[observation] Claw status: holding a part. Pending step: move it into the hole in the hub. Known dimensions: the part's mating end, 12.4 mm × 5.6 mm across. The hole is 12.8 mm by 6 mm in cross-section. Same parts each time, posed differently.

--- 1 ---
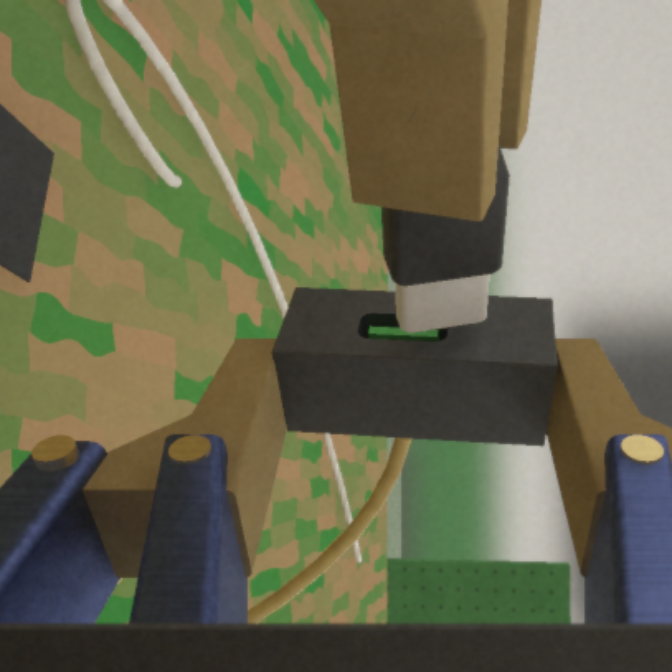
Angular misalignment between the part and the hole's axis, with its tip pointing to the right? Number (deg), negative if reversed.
0

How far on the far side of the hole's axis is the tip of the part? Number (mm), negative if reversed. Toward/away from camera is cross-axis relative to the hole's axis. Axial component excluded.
-0.4

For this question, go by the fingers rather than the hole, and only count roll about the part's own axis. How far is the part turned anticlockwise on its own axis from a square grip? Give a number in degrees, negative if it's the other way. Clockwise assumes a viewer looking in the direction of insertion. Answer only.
31

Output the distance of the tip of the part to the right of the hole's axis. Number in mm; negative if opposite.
5.4

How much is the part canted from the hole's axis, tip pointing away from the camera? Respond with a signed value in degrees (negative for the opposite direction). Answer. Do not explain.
0

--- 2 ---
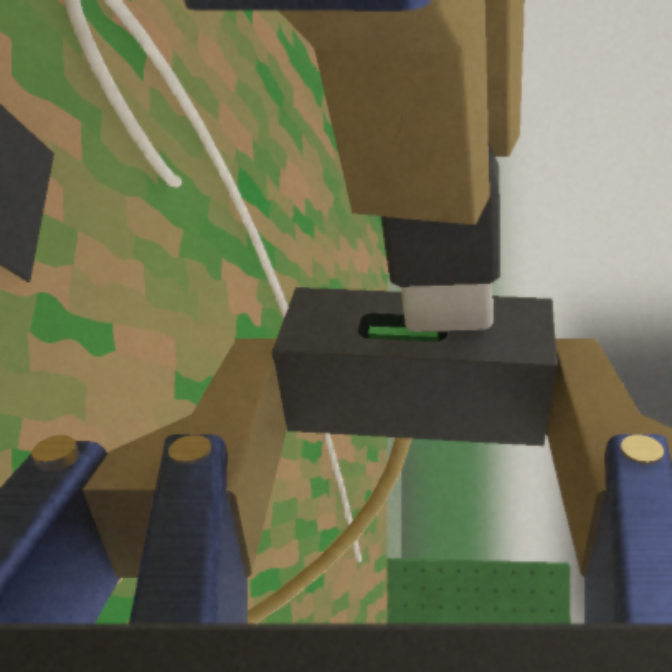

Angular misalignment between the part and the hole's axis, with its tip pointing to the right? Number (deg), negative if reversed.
5

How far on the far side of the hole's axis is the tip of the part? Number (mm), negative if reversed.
0.9

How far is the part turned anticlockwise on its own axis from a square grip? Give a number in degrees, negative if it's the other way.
15

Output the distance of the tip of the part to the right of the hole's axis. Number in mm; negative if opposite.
6.6

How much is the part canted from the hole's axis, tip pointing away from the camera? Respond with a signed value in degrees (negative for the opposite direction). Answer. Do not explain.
1
